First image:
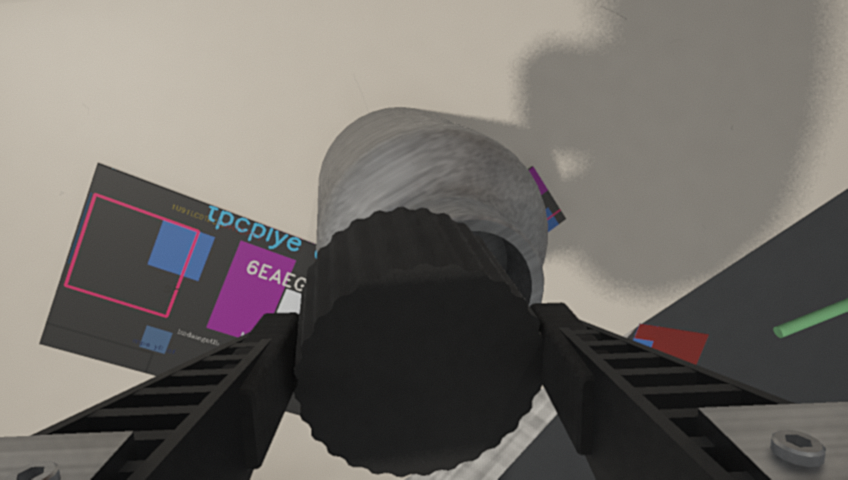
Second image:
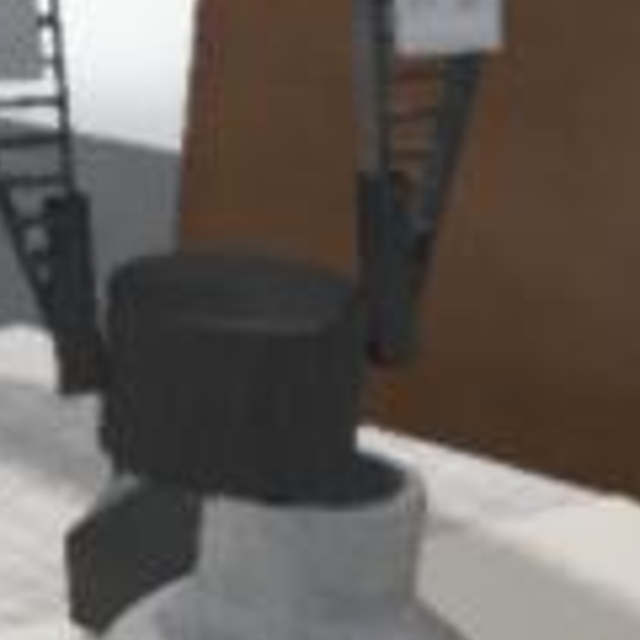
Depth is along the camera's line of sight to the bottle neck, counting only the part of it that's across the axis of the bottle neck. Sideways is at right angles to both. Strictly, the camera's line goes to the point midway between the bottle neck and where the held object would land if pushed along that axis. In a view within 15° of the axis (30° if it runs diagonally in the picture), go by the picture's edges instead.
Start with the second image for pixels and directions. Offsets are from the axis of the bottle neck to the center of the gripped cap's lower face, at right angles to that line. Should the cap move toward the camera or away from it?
away
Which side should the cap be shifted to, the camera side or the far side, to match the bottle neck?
The far side, 0.8 mm.
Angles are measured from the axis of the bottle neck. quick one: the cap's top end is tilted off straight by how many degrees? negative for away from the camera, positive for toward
+5°
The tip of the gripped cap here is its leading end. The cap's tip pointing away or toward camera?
away
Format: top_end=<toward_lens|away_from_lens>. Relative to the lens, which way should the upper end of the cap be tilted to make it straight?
top_end=away_from_lens
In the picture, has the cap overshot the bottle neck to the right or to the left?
It has overshot to the left.
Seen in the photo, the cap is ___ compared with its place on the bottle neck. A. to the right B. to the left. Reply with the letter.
B
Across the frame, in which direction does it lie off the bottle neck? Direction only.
left
